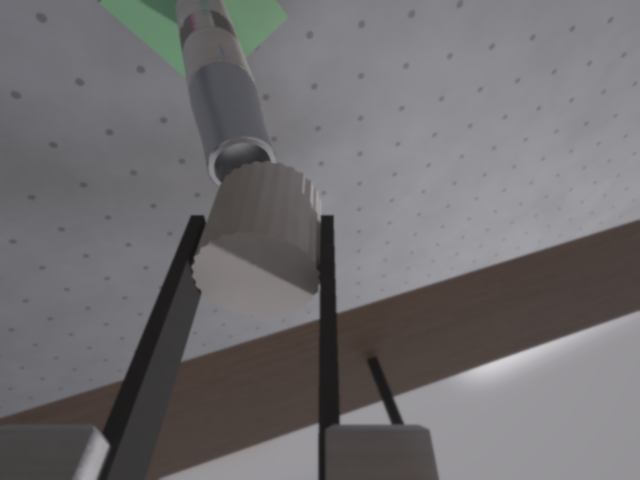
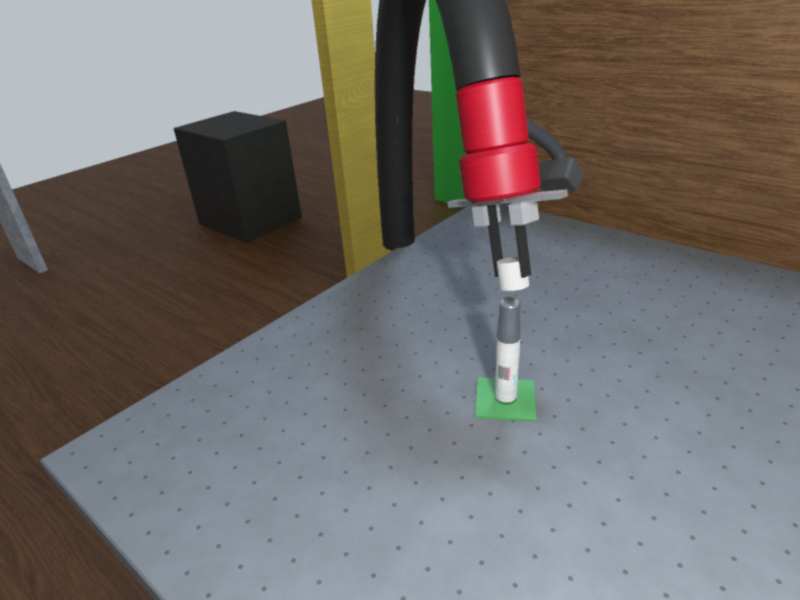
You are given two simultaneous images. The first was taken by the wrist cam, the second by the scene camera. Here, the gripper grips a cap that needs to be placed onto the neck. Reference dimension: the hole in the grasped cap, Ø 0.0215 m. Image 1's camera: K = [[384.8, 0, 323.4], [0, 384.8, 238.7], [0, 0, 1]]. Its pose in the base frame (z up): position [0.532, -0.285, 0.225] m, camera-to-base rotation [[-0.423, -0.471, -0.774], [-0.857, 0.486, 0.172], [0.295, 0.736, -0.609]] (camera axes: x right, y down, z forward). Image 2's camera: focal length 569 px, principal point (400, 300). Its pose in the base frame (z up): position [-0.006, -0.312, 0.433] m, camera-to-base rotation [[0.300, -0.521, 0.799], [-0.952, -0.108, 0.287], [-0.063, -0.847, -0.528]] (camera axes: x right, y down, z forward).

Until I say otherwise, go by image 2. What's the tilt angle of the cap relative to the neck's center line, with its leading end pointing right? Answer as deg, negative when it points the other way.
10

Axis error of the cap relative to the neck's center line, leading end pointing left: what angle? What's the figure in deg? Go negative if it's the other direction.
-10

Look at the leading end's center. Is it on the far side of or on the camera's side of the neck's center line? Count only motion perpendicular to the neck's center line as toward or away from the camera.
camera's side

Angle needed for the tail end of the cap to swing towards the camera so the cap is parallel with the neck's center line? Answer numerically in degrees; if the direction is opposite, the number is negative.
16

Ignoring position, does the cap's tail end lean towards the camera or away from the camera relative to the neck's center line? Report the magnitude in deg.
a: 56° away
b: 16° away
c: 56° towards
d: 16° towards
b
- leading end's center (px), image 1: (269, 206)
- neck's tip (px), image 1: (243, 167)
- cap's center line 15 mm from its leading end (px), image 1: (262, 245)
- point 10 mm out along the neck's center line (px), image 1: (249, 189)
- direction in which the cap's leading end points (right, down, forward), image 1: [0.00, -0.67, 0.74]
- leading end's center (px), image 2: (514, 286)
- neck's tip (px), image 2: (510, 301)
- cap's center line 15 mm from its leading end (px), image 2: (512, 271)
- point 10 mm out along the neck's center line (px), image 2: (510, 292)
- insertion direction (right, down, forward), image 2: [0.06, 0.85, 0.53]
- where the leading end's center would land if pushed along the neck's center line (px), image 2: (513, 302)
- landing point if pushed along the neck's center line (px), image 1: (256, 163)
